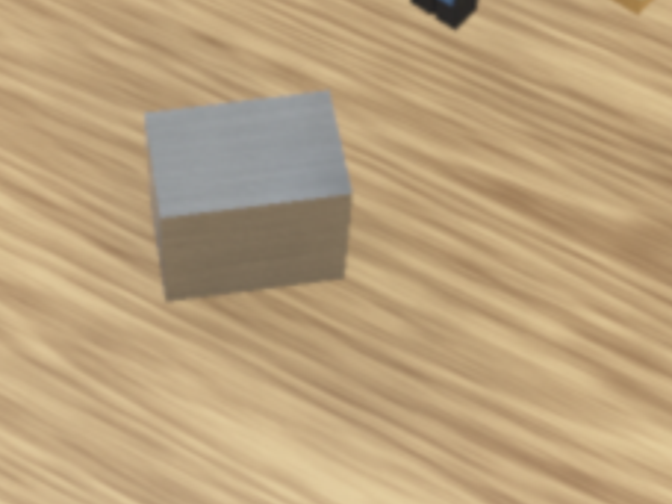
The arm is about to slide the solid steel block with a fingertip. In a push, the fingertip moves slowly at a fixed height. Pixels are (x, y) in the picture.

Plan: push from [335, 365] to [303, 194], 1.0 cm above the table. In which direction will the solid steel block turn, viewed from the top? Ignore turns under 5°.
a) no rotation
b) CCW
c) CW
b

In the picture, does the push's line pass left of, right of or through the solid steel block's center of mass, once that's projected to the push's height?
Right of it

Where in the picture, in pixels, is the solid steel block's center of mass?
[246, 197]

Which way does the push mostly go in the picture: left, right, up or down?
up
